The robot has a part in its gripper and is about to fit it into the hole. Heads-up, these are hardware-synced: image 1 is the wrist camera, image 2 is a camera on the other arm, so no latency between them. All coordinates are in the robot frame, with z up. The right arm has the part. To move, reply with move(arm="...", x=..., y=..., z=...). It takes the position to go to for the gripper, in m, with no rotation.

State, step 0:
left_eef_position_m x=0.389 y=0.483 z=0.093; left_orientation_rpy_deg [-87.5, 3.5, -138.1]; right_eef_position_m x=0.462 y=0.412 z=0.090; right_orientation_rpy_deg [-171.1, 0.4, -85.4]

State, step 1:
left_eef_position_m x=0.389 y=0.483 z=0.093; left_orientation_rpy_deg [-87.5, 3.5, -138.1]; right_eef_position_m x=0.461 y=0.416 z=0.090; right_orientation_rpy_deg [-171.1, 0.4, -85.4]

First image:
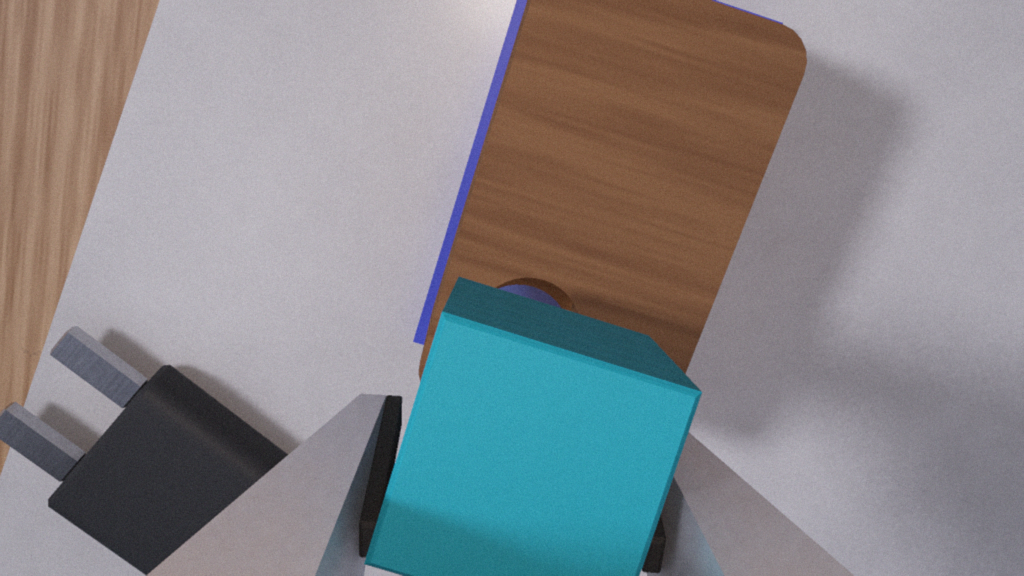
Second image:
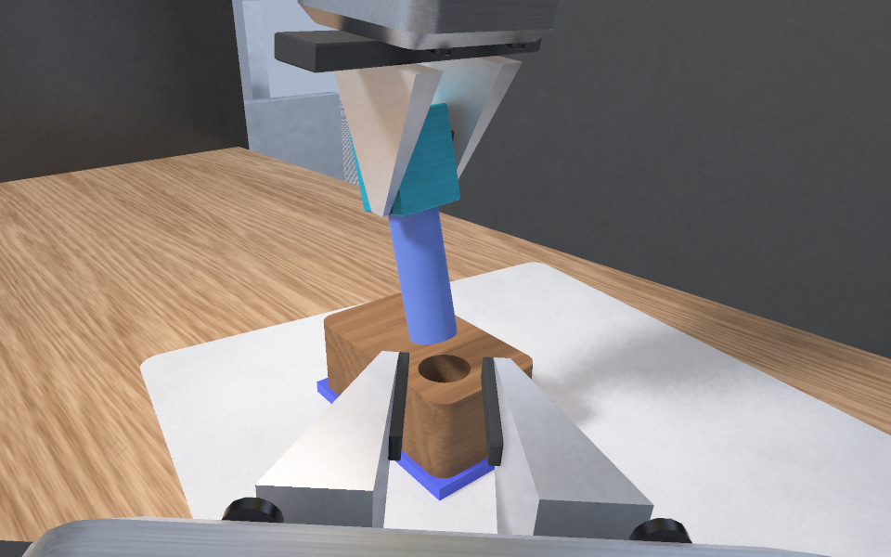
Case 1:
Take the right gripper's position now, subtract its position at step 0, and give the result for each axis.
x=-0.001 y=0.004 z=0.000

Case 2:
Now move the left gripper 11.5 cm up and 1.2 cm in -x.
move(arm="left", x=0.377, y=0.483, z=0.208)
